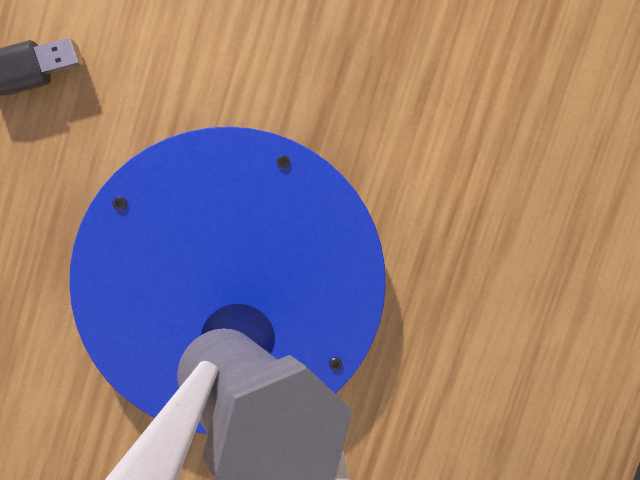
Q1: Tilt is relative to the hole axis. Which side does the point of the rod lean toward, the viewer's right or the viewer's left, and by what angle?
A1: The viewer's left, 20°

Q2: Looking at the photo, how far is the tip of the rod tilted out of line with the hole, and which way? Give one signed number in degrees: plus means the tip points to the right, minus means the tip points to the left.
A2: -20°

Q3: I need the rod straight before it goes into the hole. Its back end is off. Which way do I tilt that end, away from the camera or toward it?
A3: Away from the camera.

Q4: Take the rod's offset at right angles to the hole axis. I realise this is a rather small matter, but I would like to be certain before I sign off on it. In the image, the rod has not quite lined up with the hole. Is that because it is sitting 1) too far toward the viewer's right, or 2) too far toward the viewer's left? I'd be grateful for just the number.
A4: 2
